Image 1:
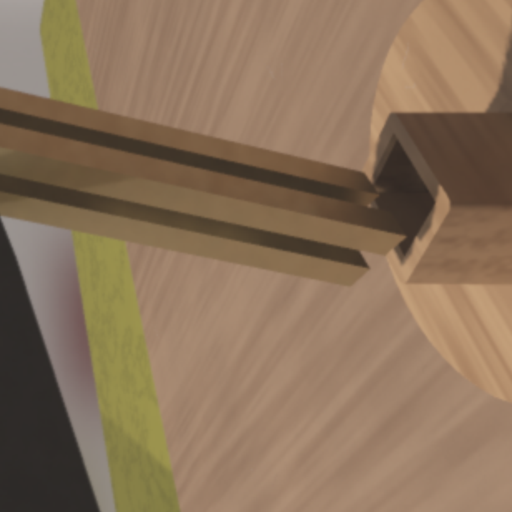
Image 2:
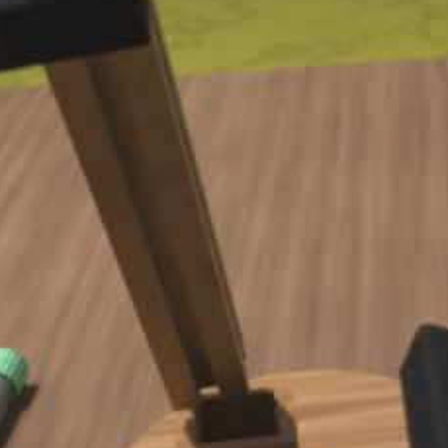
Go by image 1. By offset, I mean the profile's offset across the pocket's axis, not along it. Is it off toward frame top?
No
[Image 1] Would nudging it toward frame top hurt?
No
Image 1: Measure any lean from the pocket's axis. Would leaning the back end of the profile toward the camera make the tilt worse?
Yes
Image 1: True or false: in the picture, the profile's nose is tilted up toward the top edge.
False
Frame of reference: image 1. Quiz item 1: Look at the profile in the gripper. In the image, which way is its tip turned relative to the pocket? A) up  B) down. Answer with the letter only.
B
